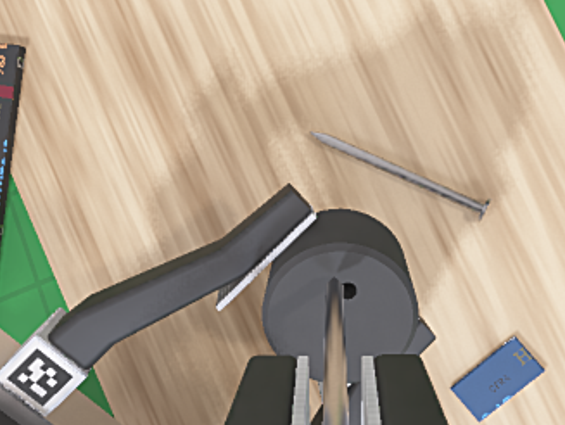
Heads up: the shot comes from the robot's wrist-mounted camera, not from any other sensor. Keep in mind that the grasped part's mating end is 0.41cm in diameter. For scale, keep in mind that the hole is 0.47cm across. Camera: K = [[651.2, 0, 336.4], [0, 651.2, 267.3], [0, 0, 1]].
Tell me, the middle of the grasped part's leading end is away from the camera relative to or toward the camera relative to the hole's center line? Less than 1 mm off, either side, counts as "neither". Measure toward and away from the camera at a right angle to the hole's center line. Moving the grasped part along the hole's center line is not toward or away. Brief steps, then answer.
Leading end at (334, 277), hole at (347, 290)
Gap along the axis ≈ 1.8 mm
Pushed straight in, it lands at (334, 275)
Its miss has a component of 16.4 px toward the camera
Scale that way ≈ 3.68 px/mm
Offset = 16.4 / 3.68 = 4.5 mm
Answer: toward

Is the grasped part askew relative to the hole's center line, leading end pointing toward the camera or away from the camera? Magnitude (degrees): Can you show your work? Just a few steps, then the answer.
If it were straight, the grasped part would be seen about 23° from end-on
It's seen about 22° from end-on
Its rear end leans 23 - 22 = 1° toward the camera, so its leading end points away from the camera
Answer: 1° away

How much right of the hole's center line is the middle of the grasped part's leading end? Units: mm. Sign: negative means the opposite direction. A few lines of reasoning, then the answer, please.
Leading end at (334, 277), hole at (347, 290)
Gap along the axis ≈ 1.8 mm
Pushed straight in, it lands at (334, 275)
Its miss has a component of 13.3 px left
Scale that way ≈ 4.01 px/mm
Offset = 13.3 / 4.01 = 3.3 mm
Answer: -3.3
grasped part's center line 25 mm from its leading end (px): (334, 321)
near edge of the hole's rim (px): (347, 282)
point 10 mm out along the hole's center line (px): (348, 308)
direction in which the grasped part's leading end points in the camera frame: [-0.01, -0.35, 0.94]
